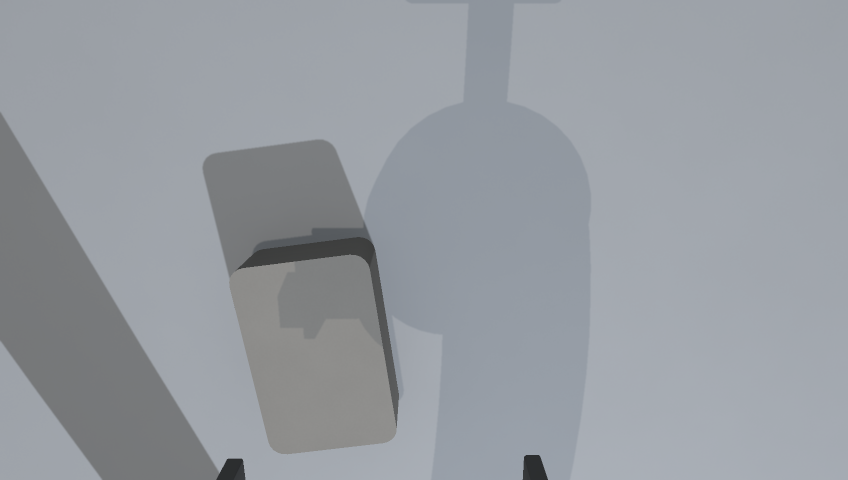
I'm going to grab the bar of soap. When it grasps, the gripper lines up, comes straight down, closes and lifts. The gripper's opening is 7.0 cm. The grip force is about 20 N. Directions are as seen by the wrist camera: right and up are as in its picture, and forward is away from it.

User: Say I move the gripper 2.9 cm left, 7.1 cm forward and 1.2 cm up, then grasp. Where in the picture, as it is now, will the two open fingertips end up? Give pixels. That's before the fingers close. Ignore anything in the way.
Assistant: [235, 358] and [414, 356]

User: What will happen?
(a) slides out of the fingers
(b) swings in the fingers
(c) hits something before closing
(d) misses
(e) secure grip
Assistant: e

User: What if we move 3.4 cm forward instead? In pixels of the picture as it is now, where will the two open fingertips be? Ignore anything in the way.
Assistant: [282, 423] and [502, 421]
